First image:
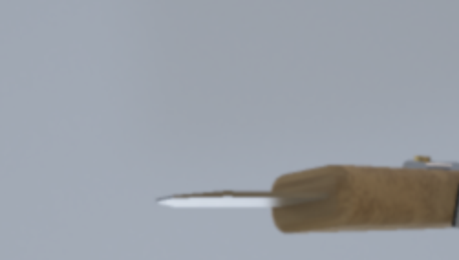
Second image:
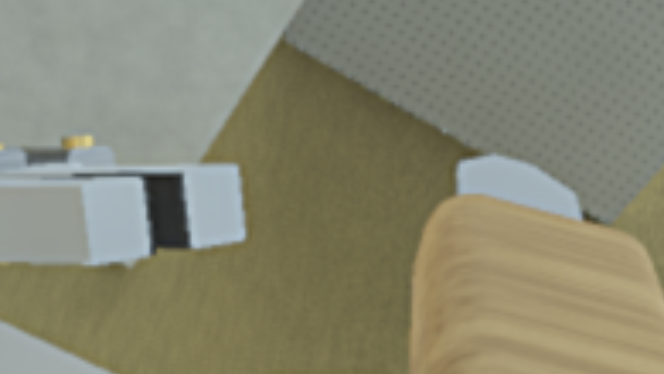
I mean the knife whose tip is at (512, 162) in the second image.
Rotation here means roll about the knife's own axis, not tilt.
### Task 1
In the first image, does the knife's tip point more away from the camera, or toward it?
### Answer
Toward
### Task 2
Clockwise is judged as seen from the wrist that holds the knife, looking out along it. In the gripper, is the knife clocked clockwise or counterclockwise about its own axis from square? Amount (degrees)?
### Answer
Clockwise, 15 deg
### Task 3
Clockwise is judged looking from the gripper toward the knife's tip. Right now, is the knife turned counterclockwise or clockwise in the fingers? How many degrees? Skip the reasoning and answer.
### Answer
Clockwise, 15 deg
